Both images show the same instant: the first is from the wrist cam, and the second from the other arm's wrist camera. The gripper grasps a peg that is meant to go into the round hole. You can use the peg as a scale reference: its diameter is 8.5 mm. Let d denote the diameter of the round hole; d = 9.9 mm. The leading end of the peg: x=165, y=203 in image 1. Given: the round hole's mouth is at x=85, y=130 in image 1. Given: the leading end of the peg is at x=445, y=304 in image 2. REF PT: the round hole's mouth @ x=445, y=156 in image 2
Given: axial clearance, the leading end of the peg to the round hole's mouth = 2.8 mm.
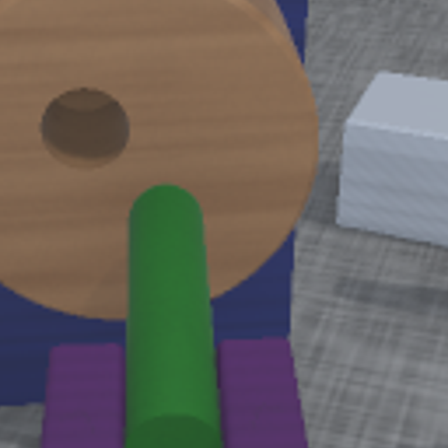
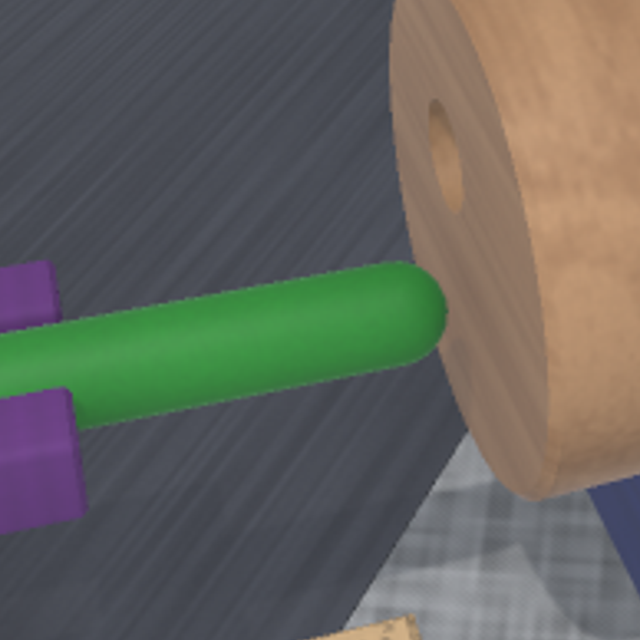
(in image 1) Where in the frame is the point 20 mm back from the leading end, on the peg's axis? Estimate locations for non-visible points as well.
x=168, y=304

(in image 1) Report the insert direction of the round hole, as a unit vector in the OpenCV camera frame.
[-0.08, -0.64, 0.76]

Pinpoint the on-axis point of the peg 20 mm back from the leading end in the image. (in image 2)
x=202, y=350

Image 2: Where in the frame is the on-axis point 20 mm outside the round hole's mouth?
x=209, y=205

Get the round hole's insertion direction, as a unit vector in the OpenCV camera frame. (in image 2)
[0.94, -0.17, 0.29]

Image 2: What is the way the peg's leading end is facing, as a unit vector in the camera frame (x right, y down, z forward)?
[0.96, -0.14, 0.25]

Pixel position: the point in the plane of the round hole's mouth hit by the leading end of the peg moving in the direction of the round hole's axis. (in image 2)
x=477, y=296

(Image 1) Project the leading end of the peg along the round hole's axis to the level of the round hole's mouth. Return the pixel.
x=163, y=191

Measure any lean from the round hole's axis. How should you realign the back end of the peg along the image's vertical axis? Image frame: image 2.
Tilt it down

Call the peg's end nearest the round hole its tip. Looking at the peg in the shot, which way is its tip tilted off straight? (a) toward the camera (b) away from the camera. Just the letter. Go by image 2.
a

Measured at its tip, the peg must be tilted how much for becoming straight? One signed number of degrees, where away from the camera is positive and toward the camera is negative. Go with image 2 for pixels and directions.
+2.2°

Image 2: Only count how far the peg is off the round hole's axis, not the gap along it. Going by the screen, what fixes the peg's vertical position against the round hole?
Bring it higher

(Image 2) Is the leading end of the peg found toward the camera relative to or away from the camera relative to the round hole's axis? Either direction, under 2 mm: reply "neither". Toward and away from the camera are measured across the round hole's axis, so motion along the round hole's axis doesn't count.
neither

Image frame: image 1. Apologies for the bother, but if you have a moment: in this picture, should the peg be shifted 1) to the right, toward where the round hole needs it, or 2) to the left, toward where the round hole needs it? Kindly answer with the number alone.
2

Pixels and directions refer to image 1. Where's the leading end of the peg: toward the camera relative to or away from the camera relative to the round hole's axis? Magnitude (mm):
8.5 mm away

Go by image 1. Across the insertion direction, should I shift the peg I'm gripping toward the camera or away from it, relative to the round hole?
I should shift it toward the camera.

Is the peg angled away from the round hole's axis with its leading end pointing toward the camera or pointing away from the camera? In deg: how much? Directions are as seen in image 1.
0.2 degrees away
